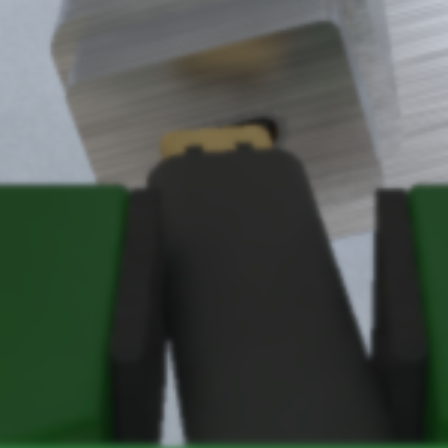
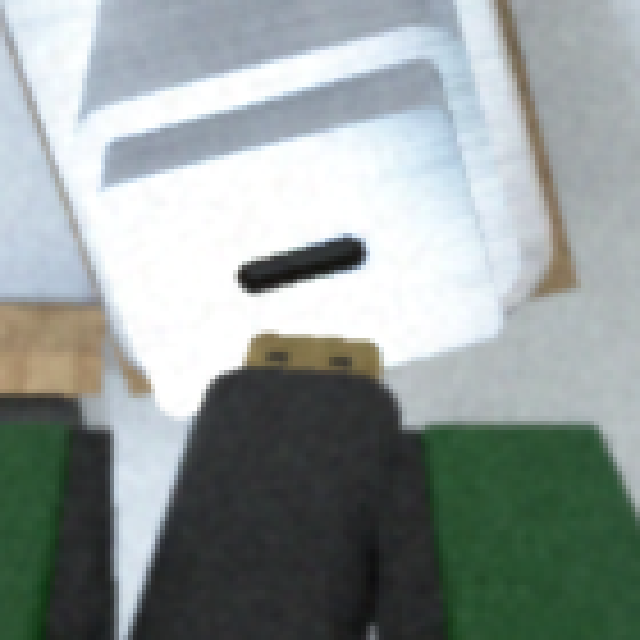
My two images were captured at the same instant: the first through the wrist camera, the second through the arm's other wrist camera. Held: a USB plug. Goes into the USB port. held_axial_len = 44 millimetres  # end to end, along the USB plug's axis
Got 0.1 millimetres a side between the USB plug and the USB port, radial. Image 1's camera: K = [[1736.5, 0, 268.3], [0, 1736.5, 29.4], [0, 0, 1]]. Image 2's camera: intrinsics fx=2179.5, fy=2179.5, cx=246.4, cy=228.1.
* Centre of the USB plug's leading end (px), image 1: [214, 141]
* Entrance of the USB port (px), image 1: [226, 140]
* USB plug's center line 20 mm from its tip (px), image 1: [249, 283]
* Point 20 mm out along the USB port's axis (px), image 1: [220, 286]
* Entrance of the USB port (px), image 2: [300, 265]
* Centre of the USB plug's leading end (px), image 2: [315, 348]
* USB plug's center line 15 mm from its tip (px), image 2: [283, 492]
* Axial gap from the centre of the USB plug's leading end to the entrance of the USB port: 5.3 mm
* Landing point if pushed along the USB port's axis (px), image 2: [313, 307]
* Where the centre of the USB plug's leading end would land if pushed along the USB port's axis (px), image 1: [216, 108]
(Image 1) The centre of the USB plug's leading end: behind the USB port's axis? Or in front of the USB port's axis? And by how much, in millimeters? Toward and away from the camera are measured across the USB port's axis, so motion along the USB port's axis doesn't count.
2.8 mm in front
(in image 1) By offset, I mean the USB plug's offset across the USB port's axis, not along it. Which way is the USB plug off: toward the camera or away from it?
Toward the camera, 2.8 mm.
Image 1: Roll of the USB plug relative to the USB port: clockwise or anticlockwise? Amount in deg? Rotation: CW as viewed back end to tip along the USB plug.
15.8° clockwise
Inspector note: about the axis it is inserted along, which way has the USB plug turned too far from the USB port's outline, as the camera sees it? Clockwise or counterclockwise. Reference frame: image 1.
clockwise
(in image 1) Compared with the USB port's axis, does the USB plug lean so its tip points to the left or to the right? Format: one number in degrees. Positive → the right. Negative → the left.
-8.0
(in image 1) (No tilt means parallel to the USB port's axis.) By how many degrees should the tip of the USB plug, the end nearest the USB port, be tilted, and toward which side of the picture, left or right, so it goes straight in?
8.0° to the right
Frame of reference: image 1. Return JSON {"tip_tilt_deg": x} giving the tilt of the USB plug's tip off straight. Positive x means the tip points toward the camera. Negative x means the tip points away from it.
{"tip_tilt_deg": -2.6}
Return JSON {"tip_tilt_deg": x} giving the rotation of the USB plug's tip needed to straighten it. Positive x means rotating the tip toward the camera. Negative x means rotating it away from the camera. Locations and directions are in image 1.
{"tip_tilt_deg": 2.6}
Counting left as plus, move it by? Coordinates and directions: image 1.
-0.9 mm
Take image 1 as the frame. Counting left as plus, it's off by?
0.9 mm
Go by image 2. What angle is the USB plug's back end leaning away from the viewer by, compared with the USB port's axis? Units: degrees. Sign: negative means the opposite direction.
1.6
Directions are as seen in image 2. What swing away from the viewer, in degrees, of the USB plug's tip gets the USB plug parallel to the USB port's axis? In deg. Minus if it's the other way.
1.6
